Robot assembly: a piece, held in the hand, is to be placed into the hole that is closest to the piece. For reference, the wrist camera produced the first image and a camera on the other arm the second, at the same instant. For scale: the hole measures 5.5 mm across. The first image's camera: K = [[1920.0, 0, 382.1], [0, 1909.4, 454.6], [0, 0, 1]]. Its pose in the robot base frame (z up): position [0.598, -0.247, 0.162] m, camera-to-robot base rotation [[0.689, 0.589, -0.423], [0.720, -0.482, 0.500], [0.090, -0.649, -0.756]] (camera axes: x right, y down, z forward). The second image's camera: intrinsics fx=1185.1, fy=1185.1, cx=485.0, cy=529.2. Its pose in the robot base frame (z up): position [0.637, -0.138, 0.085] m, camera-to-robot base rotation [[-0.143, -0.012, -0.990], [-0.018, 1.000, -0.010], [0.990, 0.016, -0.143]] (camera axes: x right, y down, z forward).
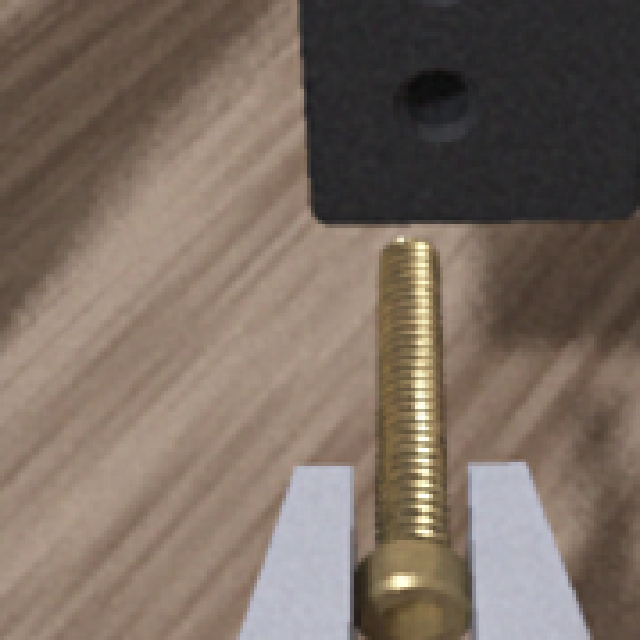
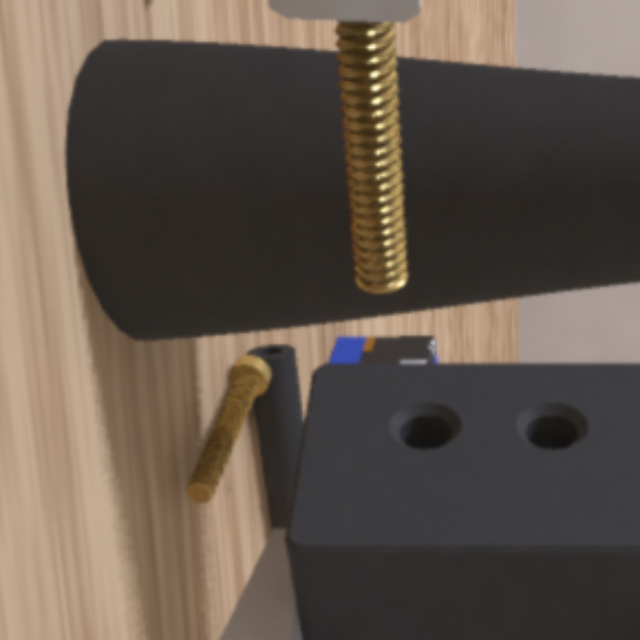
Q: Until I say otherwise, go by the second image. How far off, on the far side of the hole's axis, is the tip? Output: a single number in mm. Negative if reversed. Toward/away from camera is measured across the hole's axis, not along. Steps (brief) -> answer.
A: The second image: tip at x=381, y=280, hole at x=425, y=425
The first image: tip at x=409, y=260, hole at x=437, y=105
Let g be the gap along the axis, d the offset away from the second image's camera, and s the offset to the right in the second image
s ≈ -3.5 mm
In the second image it looks 13.9 mm out along the axis: 0.76 g + 0.65 d + 0.01 s = 13.9
In the first image it looks -2.7 mm across the axis (right is positive): -1.0 d - 0.05 s = -2.7
Solving: g = 15.9 mm, d = 2.9 mm
Answer: 2.9
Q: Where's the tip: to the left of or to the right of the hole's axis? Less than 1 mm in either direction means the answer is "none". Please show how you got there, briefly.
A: Tip at x=381, y=280, hole at x=425, y=425
Gap along the axis ≈ 15.9 mm
Pushed straight in, it lands at x=391, y=409
Its miss has a component of 33.4 px left
Scale that way ≈ 9.64 px/mm
Offset = 33.4 / 9.64 = 3.5 mm
Answer: Left
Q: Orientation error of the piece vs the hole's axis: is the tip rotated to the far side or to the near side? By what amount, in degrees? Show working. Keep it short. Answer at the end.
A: Tip at x=381, y=280
20 mm back along its center line: x=367, y=74
If it were straight, that would be at x=366, y=75
The difference has a component of 0.4 px to the far side
At about 5.33 px/mm, that's 0.4 / 5.33 = 0.1 mm
Its rear end leans asin(0.1 / 20) = 0° that way
Answer: 0 degrees
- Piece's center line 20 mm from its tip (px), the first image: x=411, y=434
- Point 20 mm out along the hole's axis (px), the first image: x=443, y=255
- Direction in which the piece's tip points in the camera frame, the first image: [0.00, -0.69, 0.72]
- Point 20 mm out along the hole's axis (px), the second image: x=417, y=257
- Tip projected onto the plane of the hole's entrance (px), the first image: x=407, y=143
